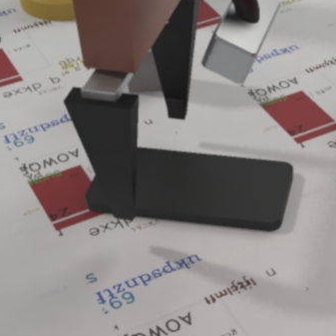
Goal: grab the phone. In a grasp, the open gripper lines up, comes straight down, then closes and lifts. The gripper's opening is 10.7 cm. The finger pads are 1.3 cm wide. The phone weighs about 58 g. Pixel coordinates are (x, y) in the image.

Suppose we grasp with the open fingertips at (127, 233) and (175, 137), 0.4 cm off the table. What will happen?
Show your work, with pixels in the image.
Way in: clear.
The fingers overlap it by 0.4 cm from their tips.
Width at the pads: 6.5 cm
Once gripped, the pads press on it head-on.
Weight: about 58 g
Center of mass: (191, 186), 2.7 cm horizontally from the middle of where it's gripped
The pads can hold that.
Answer: It's held firmly, and lifts cleanly.
